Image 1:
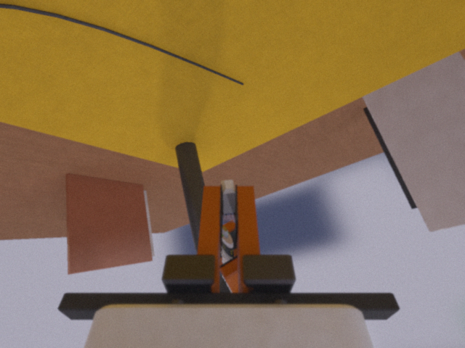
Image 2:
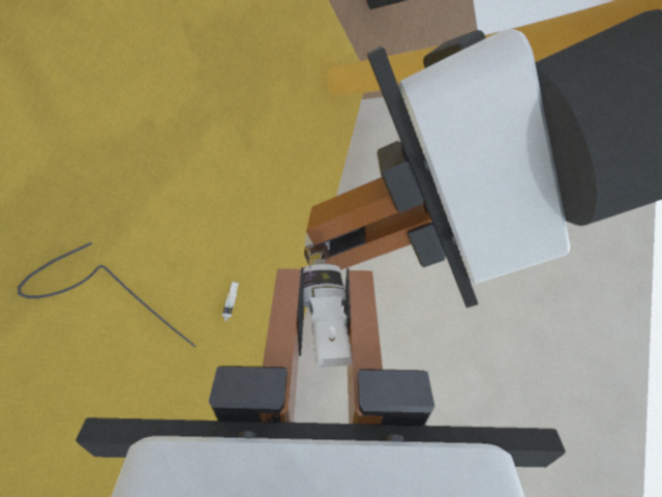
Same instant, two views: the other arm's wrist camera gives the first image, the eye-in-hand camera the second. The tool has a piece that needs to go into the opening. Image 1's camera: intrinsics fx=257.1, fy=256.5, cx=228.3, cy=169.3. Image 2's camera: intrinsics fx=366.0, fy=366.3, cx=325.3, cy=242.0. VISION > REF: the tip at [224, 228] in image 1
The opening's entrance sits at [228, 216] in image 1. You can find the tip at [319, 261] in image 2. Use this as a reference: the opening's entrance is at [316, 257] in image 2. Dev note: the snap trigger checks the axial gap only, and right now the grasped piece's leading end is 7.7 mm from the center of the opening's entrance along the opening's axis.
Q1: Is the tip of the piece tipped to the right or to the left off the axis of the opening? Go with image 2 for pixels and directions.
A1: Left

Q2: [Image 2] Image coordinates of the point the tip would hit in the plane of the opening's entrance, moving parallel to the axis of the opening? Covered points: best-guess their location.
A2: [319, 251]

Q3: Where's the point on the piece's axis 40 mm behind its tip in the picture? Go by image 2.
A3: [330, 337]

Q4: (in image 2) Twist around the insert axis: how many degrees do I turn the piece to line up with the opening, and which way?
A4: 20.2°, counterclockwise

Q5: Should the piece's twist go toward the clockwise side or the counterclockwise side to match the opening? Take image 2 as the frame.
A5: counterclockwise

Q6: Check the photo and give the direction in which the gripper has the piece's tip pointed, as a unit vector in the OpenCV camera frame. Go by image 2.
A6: [-0.10, -0.52, 0.85]

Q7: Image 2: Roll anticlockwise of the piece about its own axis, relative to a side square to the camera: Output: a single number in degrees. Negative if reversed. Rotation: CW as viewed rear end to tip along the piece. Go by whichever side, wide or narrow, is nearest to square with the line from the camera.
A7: -7.9

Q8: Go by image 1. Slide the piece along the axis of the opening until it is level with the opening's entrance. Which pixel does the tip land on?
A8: [224, 219]

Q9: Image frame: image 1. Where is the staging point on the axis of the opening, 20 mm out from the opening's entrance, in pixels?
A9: [228, 237]

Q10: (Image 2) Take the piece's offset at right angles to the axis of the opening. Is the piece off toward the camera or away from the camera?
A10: toward the camera

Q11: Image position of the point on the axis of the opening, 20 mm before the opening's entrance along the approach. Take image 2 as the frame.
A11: [314, 286]

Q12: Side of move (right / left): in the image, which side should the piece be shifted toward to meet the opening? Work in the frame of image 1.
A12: Right

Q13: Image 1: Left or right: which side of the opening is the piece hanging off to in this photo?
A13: left
